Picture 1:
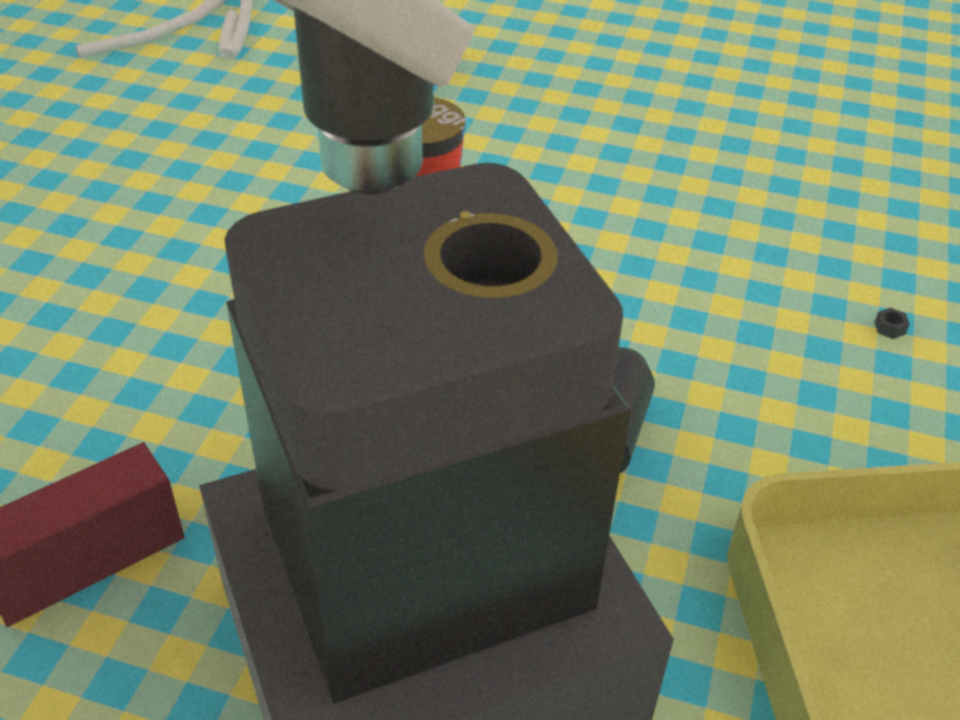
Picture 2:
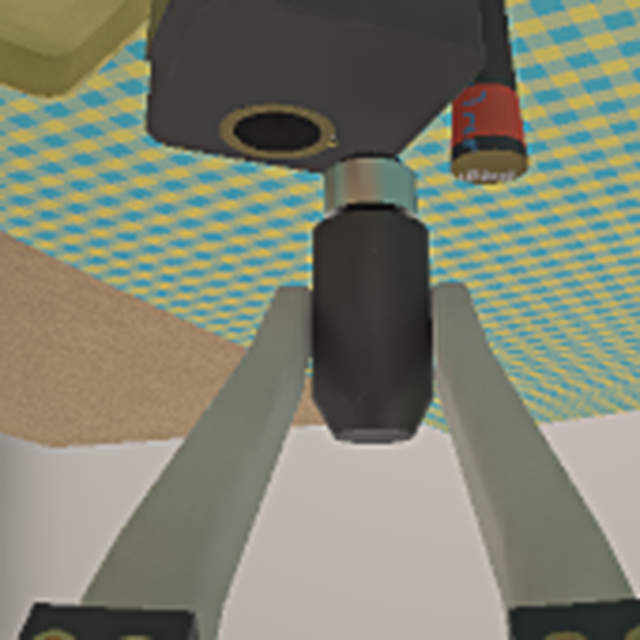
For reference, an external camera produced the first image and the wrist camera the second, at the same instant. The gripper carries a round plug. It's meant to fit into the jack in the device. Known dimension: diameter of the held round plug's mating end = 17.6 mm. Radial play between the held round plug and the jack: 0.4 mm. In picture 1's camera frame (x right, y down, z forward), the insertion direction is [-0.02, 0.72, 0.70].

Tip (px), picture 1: (372, 173)
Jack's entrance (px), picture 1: (490, 253)
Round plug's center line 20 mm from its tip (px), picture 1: (367, 72)
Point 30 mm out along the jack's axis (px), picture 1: (496, 108)
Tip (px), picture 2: (370, 165)
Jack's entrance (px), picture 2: (277, 132)
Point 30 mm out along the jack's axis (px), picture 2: (272, 269)
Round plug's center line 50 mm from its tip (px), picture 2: (373, 423)
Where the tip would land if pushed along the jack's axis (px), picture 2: (370, 107)
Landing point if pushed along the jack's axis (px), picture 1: (375, 231)
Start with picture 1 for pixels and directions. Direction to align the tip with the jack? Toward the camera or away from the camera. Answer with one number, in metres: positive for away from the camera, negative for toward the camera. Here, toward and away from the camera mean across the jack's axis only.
-0.0066
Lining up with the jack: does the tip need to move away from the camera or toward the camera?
Toward
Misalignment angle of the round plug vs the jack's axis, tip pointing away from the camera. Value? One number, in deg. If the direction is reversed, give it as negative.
0.0
